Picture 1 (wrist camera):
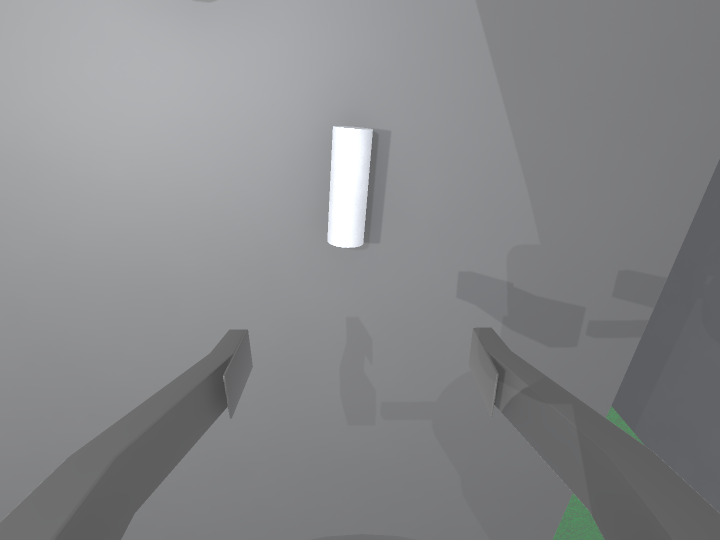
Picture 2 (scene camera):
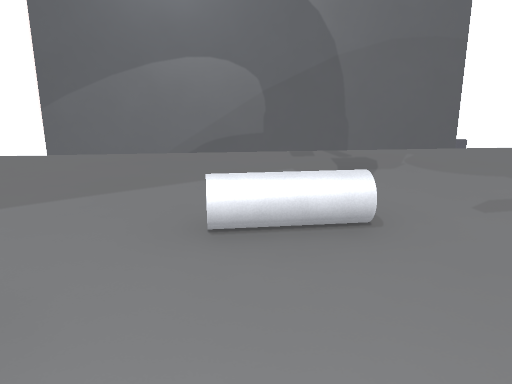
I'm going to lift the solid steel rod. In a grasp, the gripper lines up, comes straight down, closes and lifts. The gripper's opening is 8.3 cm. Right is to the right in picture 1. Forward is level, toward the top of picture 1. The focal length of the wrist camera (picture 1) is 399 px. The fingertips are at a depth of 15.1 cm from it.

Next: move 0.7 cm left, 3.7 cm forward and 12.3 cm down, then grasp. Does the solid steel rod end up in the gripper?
No.

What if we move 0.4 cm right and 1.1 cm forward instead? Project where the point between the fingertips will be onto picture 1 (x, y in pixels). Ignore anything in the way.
[370, 322]

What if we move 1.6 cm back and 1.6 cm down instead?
[360, 358]

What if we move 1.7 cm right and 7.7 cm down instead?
[391, 270]

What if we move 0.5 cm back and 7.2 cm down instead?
[360, 282]
